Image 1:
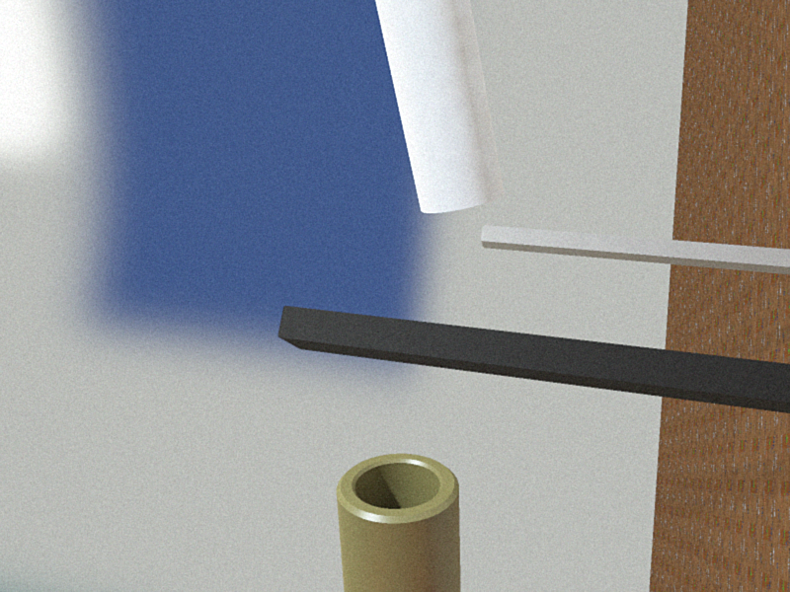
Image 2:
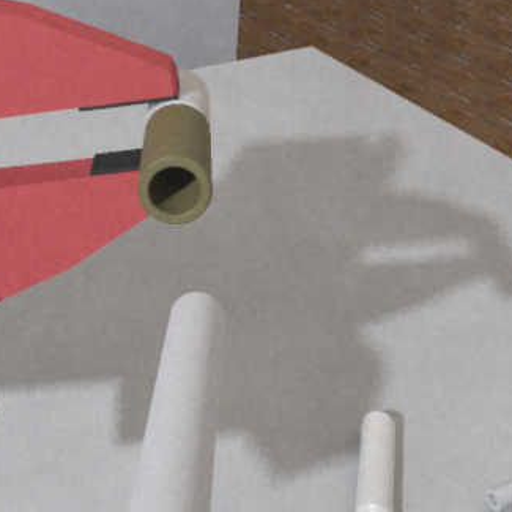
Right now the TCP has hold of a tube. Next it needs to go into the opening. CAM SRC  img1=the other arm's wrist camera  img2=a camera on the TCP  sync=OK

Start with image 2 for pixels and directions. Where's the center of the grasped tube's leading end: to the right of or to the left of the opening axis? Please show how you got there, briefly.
Leading end at (197, 318), opening at (174, 191)
Gap along the axis ≈ 24.7 mm
Pushed straight in, it lands at (197, 227)
Its miss has a component of 23.6 px right
Scale that way ≈ 6.78 px/mm
Offset = 23.6 / 6.78 = 3.5 mm
=> right

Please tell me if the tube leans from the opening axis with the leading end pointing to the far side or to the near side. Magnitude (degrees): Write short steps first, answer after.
If it were straight, the tube would be seen about 32° from end-on
It's seen about 22° from end-on
Its back end leans 32 - 22 = 10° to the near side, so its leading end points to the far side
=> far side, 10°

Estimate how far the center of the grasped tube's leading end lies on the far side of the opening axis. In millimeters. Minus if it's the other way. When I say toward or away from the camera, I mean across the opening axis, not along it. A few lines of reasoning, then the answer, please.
Image 2: leading end at (197, 318), opening at (174, 191)
Image 1: leading end at (462, 201), opening at (397, 482)
Let g be the gap along the axis, d the offset away from image 2's camera, and s the offset to the right in image 2
s ≈ 3.5 mm
In image 2 it looks 15.6 mm out along the axis: 0.42 g + 0.91 d - 0.02 s = 15.6
In image 1 it looks 22.0 mm out along the axis: 0.85 g - 0.13 d + 0.51 s = 22.0
Solving: g = 24.7 mm, d = 5.8 mm
=> +5.8

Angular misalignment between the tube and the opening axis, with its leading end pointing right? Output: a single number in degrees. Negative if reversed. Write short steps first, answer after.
Leading end at (197, 318)
30 mm back along its center line: (180, 436)
If it were straight, that would be at (197, 484)
The difference has a component of 18.3 px left
At about 10.25 px/mm, that's 18.3 / 10.25 = 1.8 mm
Its back end leans asin(1.8 / 30) = 3° that way, so its leading end points right
=> +3

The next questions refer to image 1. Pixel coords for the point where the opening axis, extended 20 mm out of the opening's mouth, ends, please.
(387, 266)

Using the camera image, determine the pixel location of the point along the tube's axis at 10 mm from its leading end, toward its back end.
(437, 76)

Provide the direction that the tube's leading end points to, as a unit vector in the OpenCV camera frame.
[0.22, 0.93, 0.29]

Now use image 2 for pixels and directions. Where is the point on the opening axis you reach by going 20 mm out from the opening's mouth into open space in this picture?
(171, 258)

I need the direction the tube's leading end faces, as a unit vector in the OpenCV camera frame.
[0.11, -0.13, 0.99]

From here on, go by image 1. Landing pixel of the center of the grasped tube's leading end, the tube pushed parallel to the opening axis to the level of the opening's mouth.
(465, 467)
